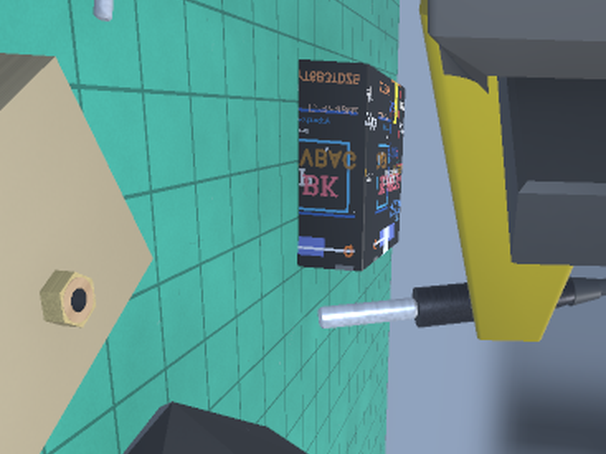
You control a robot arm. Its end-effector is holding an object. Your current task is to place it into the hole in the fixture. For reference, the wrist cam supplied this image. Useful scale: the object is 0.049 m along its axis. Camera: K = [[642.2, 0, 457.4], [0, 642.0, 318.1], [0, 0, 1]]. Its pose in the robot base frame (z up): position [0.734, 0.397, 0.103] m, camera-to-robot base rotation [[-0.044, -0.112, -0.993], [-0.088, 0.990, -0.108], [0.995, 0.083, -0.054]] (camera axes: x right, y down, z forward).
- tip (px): x=318, y=318
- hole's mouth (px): x=78, y=300
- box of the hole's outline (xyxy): [70, 287, 86, 312]
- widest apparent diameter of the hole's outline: 25 px
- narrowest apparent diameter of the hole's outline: 16 px
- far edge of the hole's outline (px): x=86, y=300
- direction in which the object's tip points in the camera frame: [-0.96, 0.11, -0.24]
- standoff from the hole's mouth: 45.1 mm
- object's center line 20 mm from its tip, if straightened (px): x=428, y=327
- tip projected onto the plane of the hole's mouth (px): x=77, y=297
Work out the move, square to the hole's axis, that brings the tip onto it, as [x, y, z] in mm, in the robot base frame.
[-0.4, 0.4, 0.0]
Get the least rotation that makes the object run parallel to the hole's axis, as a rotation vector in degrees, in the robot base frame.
[-13, 16, 0]
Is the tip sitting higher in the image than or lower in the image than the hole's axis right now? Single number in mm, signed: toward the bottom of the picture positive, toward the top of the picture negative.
-0.4
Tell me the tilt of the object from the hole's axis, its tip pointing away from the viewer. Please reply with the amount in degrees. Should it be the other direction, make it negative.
-17
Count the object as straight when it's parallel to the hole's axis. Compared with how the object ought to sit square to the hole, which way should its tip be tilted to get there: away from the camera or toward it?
Away from the camera
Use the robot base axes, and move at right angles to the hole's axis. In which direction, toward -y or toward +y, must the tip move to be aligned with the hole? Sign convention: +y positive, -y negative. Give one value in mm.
0.4
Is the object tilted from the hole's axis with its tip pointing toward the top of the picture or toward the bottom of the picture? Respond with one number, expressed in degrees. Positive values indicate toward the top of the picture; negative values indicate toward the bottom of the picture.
-11
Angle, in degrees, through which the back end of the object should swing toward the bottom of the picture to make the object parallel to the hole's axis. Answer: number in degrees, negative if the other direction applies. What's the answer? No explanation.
11
